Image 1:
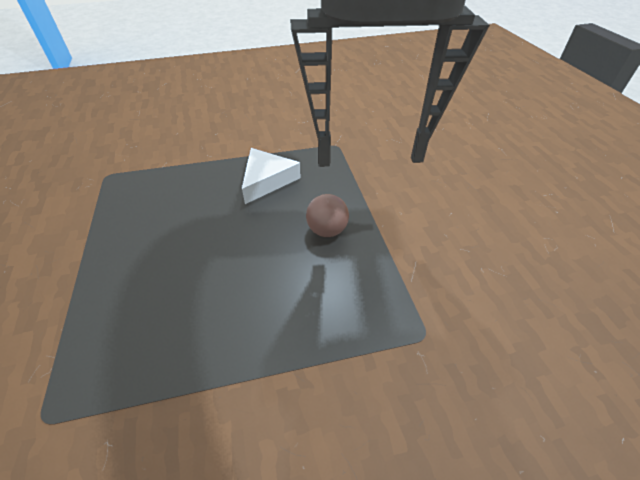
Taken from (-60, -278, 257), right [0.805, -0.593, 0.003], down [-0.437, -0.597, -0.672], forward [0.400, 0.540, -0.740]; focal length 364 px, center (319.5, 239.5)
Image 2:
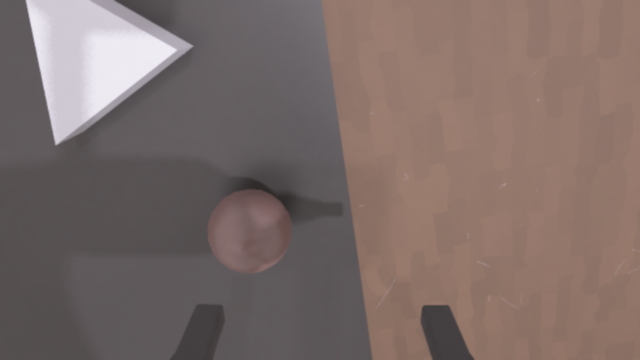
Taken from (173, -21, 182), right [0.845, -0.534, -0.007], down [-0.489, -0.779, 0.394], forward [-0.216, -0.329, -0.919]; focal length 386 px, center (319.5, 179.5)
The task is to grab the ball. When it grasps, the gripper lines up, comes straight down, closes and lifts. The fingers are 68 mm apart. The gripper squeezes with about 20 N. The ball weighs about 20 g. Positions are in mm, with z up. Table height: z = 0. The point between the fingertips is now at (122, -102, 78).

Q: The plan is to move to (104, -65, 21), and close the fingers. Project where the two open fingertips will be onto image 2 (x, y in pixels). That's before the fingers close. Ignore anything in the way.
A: (172, 188) and (320, 189)

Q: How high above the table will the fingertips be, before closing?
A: 21 mm

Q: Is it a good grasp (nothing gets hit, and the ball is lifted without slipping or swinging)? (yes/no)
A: no
